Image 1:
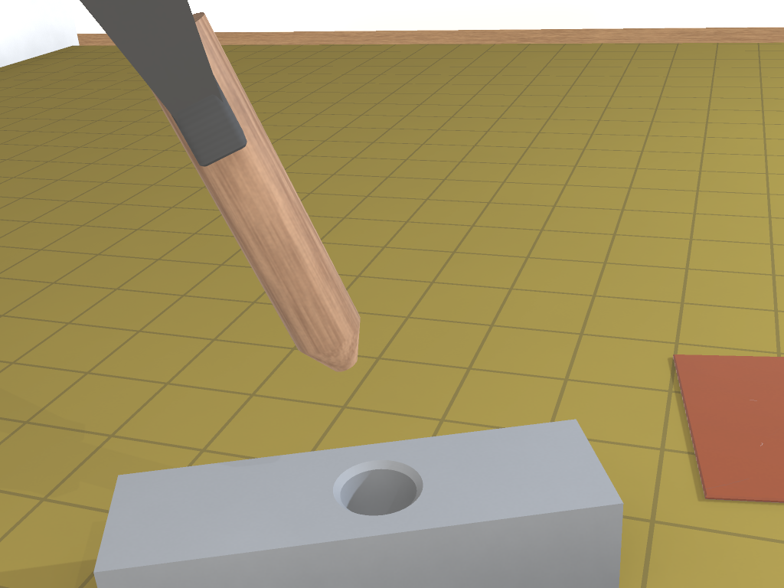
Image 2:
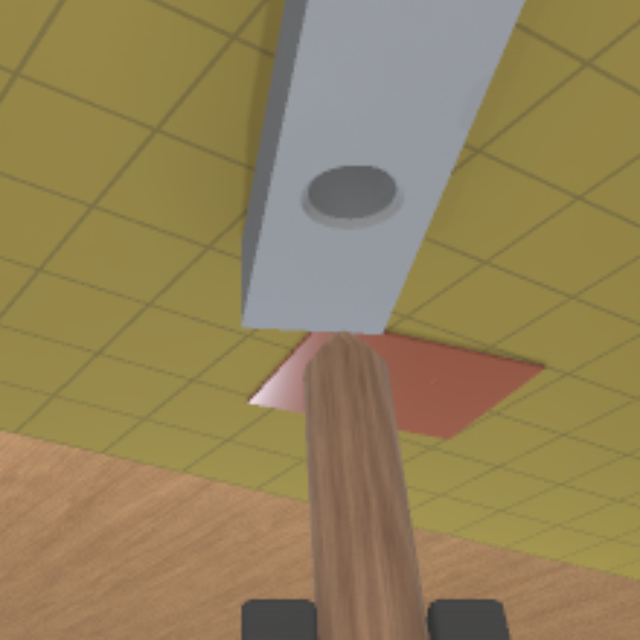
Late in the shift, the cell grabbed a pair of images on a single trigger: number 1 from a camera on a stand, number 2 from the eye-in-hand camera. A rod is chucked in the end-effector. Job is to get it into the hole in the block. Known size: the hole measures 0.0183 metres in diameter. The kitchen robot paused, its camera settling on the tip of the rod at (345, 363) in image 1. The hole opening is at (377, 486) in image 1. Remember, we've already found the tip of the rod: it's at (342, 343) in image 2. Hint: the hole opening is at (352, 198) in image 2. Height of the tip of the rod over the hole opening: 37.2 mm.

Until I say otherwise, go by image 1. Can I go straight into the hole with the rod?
Not yet. Tilt the rod's rear end 19 deg right and 4 deg away from the camera, pivoting on its tip. Move the rod 4.8 mm right and 5.4 mm away from the camera. Then slide it straight in.
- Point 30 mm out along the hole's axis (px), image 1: (368, 377)
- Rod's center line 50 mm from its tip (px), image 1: (237, 162)
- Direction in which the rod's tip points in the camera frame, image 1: [0.38, 0.79, 0.47]
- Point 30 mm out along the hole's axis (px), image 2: (362, 324)
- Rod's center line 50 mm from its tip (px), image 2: (366, 577)
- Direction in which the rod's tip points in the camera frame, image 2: [0.00, -0.56, 0.83]
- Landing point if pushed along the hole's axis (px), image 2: (331, 181)
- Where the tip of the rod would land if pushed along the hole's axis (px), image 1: (358, 502)
